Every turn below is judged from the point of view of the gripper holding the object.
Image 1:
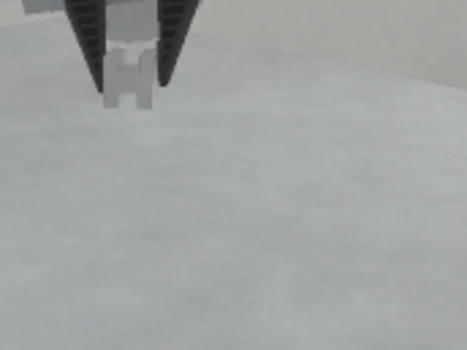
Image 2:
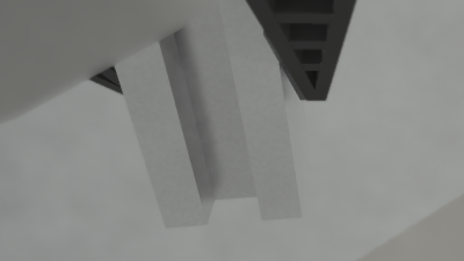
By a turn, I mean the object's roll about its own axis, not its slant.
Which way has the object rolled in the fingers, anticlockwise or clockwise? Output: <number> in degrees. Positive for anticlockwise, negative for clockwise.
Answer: 7.7

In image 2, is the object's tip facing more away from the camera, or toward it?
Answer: Away

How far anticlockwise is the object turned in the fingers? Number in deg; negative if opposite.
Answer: 7.7
